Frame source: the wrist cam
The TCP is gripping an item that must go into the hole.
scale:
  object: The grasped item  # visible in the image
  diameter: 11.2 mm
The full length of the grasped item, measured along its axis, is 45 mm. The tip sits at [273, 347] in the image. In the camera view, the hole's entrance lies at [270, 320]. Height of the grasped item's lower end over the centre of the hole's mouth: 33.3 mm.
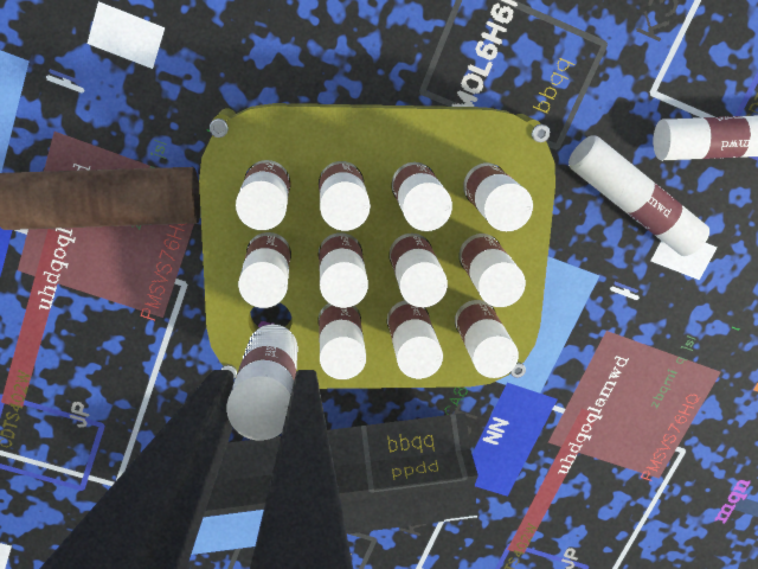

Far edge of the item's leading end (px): [270, 369]
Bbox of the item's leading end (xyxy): [250, 326, 295, 369]
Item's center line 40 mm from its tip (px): [262, 400]
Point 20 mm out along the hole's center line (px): [265, 351]
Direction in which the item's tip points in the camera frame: [-0.08, -0.15, 0.99]
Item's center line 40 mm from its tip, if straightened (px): [261, 439]
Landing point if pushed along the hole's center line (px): [279, 297]
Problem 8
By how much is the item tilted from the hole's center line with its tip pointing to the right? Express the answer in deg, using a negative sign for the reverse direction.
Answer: 1
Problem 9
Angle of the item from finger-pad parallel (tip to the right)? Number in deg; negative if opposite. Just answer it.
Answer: -5
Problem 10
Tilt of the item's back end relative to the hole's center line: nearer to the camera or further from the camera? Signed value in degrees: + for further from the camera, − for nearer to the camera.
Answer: -11
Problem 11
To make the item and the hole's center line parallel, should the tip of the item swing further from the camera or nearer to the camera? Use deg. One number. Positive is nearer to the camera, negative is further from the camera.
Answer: 11
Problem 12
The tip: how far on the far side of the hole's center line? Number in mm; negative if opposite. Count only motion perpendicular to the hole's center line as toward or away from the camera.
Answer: -7.1
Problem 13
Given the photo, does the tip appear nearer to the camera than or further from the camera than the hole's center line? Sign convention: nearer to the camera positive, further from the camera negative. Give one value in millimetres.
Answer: 7.1
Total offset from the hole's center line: 7.2 mm
